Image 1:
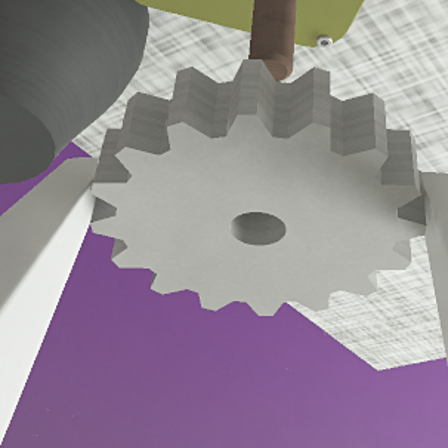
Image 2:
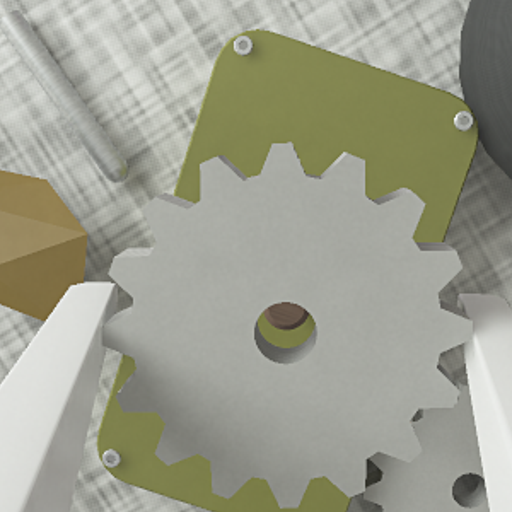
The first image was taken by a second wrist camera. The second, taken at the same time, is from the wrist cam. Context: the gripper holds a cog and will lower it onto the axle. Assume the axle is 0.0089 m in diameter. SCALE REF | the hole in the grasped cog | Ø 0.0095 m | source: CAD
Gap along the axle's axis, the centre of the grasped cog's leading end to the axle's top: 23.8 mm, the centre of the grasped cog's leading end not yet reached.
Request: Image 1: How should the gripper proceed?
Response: Tilt the cog's rear end 5° further from the camera, pivoting on its leading end. Then slide it straight on.
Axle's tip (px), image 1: (270, 71)
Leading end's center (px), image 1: (261, 174)
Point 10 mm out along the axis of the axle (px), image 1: (266, 112)
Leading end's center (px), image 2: (286, 319)
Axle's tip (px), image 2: (286, 307)
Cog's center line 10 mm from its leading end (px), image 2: (285, 331)
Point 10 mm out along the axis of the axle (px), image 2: (286, 311)
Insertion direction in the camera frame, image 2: [0.02, -0.14, 0.99]
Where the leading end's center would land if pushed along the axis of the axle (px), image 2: (286, 306)
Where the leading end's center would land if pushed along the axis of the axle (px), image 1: (269, 71)
